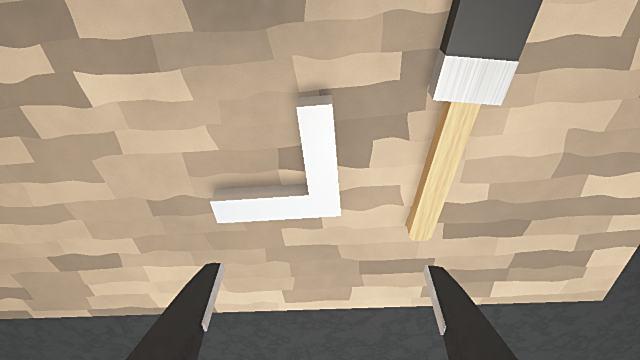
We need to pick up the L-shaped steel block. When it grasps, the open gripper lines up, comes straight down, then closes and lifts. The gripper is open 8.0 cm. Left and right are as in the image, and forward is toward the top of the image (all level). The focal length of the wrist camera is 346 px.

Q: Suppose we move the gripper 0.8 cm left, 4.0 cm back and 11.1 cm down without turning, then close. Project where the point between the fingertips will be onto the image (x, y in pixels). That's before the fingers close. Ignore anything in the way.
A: [313, 182]

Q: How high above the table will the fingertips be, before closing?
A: 0.7 cm

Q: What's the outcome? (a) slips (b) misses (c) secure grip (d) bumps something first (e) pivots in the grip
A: c

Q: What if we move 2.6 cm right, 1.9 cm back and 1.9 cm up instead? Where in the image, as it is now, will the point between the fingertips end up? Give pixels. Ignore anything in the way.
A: [390, 339]
